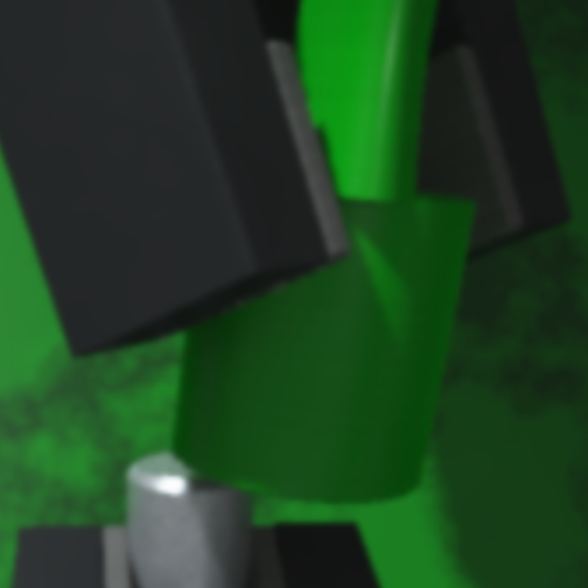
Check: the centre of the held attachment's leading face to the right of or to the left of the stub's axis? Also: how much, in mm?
9 mm right
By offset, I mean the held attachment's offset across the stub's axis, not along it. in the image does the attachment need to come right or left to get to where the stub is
left
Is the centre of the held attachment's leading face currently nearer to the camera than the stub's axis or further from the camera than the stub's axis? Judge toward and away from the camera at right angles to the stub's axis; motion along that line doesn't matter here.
nearer
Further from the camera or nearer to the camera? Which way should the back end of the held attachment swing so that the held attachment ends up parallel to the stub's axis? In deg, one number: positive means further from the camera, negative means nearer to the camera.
0
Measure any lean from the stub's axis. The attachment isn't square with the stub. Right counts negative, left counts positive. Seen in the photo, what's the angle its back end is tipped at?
-6°
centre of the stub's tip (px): (190, 465)
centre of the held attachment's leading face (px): (293, 465)
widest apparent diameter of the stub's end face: 109 px
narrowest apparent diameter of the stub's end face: 28 px
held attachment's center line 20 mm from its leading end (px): (329, 232)
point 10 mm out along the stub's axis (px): (192, 361)
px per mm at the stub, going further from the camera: 2.7
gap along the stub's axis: 2 mm
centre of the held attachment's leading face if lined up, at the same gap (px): (191, 441)
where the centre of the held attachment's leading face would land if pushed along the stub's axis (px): (292, 491)
